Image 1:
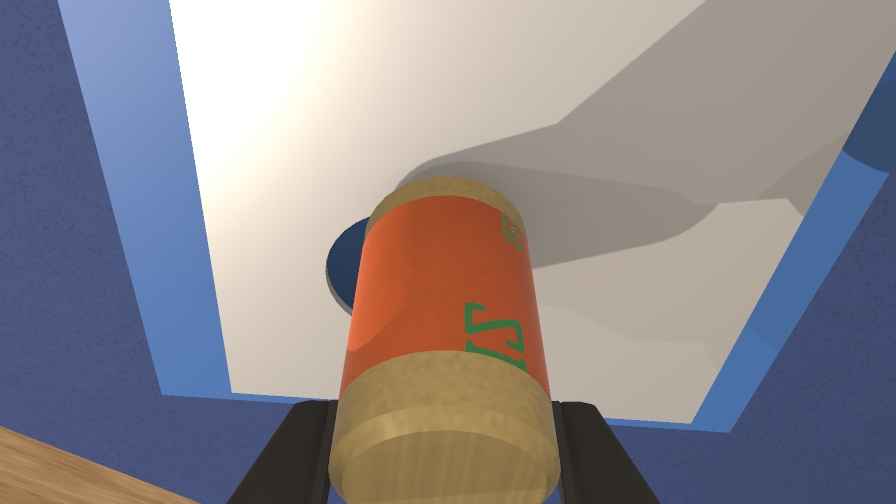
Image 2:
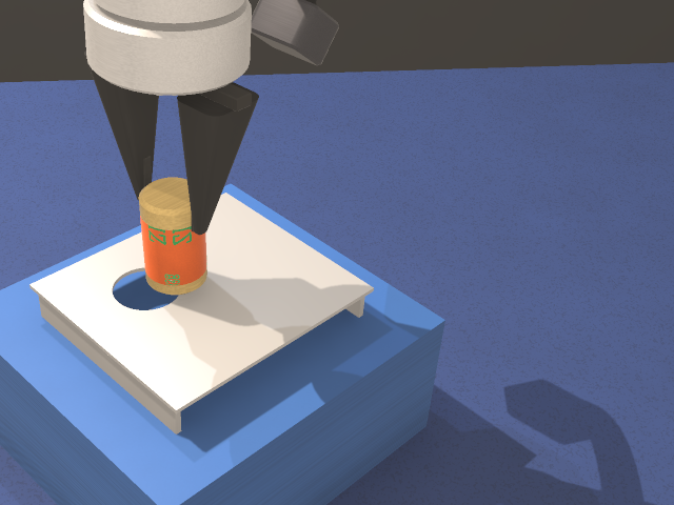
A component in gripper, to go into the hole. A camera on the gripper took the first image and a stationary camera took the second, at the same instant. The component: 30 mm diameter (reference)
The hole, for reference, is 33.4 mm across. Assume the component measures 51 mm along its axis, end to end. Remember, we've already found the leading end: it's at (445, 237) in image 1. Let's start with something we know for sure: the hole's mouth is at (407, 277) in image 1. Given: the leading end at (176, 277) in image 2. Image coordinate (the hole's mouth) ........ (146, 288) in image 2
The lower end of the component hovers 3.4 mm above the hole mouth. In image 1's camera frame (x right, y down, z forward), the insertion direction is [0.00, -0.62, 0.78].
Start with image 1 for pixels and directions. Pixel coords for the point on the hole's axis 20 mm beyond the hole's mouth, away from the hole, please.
(401, 349)
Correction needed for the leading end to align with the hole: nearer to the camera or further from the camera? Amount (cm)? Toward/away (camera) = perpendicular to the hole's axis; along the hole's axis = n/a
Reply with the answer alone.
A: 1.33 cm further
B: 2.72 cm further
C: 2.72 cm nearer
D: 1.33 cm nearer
A
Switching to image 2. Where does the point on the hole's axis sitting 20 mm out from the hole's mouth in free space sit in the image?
(144, 256)
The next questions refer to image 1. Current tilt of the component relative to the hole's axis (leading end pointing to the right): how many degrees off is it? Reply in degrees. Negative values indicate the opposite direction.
-0.1
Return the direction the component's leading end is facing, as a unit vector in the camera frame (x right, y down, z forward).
[0.00, -0.64, 0.76]
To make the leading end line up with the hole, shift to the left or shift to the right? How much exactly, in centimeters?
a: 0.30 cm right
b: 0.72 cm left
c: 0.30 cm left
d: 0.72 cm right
b
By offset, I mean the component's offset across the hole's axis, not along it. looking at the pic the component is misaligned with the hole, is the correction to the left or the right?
to the left
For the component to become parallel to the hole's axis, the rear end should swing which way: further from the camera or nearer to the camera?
Nearer
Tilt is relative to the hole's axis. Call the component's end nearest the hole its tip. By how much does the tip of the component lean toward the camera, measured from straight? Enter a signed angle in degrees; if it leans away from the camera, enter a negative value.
1.8°
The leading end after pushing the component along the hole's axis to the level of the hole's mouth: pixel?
(445, 226)
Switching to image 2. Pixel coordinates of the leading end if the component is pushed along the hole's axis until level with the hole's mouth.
(177, 283)
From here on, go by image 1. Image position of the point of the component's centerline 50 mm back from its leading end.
(444, 480)
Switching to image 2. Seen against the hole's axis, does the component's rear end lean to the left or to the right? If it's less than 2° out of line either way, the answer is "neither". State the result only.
neither
